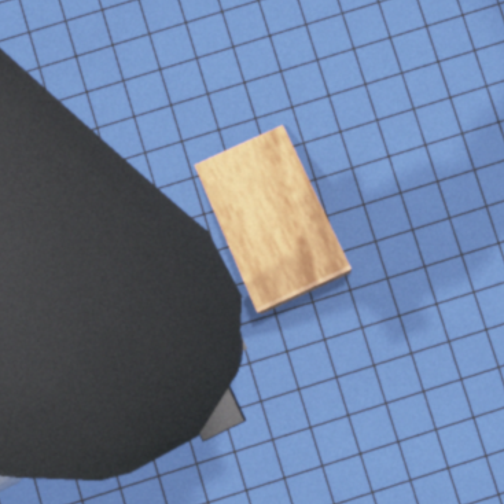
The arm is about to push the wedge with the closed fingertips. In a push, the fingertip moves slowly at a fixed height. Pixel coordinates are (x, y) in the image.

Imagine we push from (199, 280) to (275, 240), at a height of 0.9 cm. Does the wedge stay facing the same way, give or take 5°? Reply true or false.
true
